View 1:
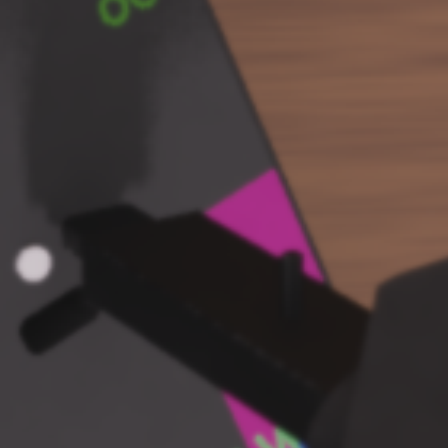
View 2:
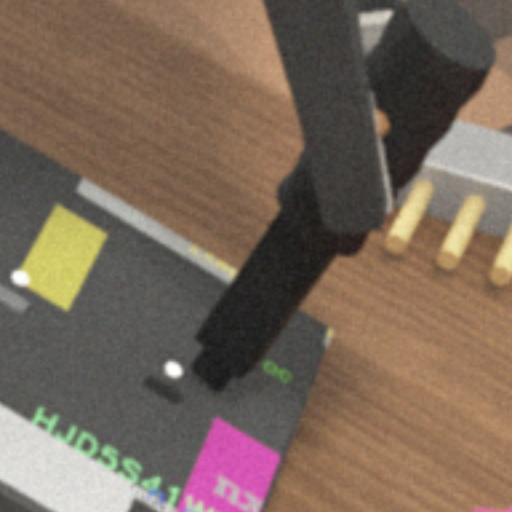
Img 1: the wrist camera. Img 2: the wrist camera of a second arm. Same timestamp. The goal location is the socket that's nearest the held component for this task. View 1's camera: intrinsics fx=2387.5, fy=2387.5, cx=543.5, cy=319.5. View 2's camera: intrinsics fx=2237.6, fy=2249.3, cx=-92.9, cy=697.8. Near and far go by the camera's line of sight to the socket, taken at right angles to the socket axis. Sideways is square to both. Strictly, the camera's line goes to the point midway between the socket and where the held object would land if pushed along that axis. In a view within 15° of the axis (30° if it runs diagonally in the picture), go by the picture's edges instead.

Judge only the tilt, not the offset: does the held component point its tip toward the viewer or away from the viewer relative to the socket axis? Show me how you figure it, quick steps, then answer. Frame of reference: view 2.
If it were straight, the held component would be seen about 52° from end-on
It's seen about 43° from end-on
Its rear end leans 52 - 43 = 9° toward the viewer, so its tip points away from the viewer
So: away
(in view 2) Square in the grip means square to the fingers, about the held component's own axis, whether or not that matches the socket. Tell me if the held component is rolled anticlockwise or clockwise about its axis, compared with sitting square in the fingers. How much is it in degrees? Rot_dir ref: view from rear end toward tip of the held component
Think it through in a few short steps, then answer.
Across its tip, its midline runs from (193, 362) to (221, 390)
Square in the fingers, that would run from (189, 367) to (225, 385)
So it's rolled about 24° clockwise
So: clockwise, 24 deg
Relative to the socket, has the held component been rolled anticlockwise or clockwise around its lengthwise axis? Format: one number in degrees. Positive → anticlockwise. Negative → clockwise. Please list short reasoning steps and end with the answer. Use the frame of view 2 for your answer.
Across its tip, its midline runs from (193, 362) to (221, 390)
Matched to the socket, that would run from (190, 366) to (225, 386)
So it's rolled about 20° clockwise
So: -20
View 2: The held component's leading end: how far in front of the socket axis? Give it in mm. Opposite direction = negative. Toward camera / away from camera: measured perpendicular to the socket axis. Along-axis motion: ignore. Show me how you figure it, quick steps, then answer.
View 2: tip at (207, 376), socket at (163, 390)
View 1: tip at (97, 226), socket at (60, 319)
Let g be the gap along the axis, d the offset away from view 2's camera, and s the offset to the right in view 2
s ≈ 3.5 mm
In view 2 it looks 4.6 mm out along the axis: 0.78 g + 0.63 d = 4.6
In view 1 it looks -0.3 mm out along the axis: 0.48 g - 0.64 d + 0.6 s = -0.3
Solving: g = 1.8 mm, d = 5.1 mm
So: -5.1
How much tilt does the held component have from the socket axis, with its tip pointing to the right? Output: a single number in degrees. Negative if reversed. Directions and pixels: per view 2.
+1
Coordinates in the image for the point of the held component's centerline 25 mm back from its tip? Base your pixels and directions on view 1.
(330, 372)
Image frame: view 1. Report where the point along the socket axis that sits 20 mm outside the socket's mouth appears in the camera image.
(225, 393)
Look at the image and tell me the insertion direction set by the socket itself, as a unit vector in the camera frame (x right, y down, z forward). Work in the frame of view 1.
[-0.61, -0.20, 0.77]
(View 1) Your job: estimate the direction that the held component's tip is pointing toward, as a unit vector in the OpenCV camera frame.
[-0.62, -0.34, 0.71]
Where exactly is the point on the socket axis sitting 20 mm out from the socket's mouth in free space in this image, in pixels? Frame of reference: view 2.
(240, 282)
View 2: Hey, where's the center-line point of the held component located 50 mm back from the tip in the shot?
(394, 111)
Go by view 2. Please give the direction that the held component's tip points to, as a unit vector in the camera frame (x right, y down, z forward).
[-0.29, 0.45, 0.84]
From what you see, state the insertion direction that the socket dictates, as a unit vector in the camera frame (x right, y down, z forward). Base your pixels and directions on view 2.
[-0.37, 0.54, 0.76]
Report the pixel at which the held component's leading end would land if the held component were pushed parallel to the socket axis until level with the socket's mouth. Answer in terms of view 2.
(200, 385)
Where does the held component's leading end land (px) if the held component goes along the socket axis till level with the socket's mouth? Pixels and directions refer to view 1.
(84, 221)
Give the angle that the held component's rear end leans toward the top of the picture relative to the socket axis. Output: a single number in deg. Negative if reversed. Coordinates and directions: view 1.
-7
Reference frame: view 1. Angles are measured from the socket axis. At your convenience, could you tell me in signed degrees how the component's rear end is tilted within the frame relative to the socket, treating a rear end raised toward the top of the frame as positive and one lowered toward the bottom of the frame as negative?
-7°
